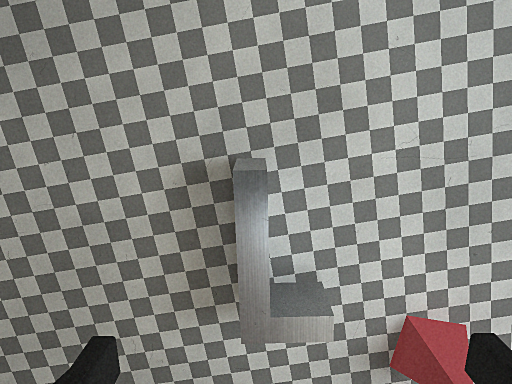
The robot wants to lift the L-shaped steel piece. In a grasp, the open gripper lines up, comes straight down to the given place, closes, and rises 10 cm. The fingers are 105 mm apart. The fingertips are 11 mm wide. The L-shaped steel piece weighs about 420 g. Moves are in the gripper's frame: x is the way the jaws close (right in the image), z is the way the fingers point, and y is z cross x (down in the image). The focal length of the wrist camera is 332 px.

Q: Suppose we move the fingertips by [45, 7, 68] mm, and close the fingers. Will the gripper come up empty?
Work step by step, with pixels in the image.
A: Open fingertips: [263, 267] and [471, 265]
Their height above the table: 17 mm
Way in: a finger hits the L-shaped steel piece at [249, 270].
Answer: Yes.
